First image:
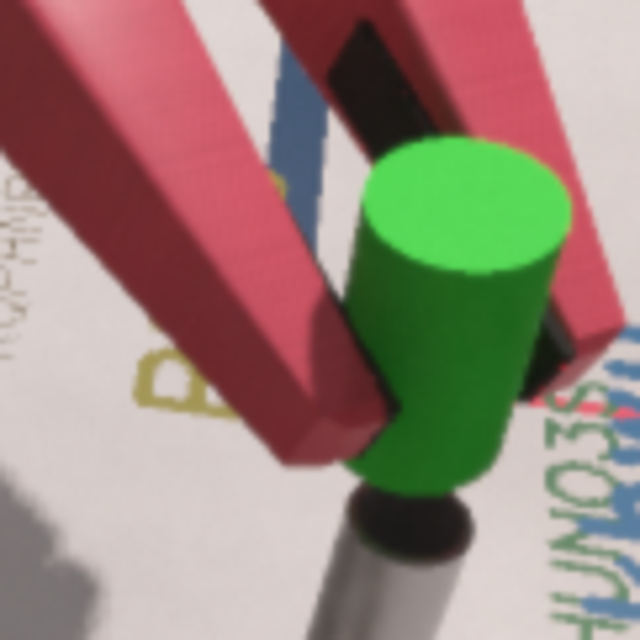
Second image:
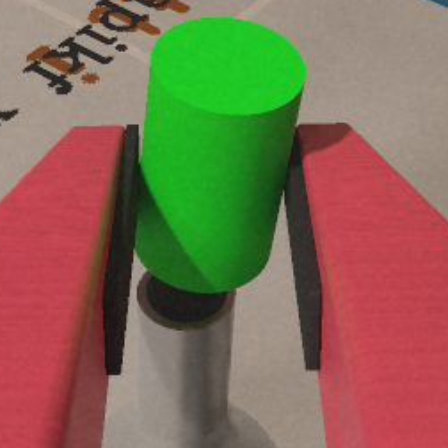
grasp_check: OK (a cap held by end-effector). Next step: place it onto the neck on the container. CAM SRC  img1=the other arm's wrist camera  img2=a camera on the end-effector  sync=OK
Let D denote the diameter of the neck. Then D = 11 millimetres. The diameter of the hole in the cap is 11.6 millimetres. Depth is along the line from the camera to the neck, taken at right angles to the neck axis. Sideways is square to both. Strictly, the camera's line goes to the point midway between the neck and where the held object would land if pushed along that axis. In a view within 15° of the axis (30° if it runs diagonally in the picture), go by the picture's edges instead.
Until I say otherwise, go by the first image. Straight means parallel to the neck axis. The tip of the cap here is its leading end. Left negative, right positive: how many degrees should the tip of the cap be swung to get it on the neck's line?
-2.9°
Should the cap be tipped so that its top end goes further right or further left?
right
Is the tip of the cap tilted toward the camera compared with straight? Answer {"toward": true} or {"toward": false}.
{"toward": false}
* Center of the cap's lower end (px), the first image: (410, 430)
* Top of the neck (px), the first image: (410, 517)
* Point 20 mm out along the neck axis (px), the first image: (469, 344)
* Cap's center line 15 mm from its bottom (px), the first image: (443, 294)
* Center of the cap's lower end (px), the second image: (202, 242)
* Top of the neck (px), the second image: (186, 290)
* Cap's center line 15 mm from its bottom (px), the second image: (218, 135)
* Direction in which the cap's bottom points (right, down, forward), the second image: [-0.14, 0.77, 0.62]
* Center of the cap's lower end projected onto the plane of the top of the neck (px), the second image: (199, 303)
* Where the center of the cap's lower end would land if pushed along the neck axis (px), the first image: (384, 508)
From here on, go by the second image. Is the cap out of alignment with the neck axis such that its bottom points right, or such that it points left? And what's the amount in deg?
4.1 deg left
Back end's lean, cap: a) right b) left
a
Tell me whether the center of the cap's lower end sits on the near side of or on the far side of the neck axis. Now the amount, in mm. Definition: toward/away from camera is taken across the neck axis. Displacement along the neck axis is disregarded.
1.7 mm to the near side
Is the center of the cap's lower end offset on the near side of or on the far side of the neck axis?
Near side
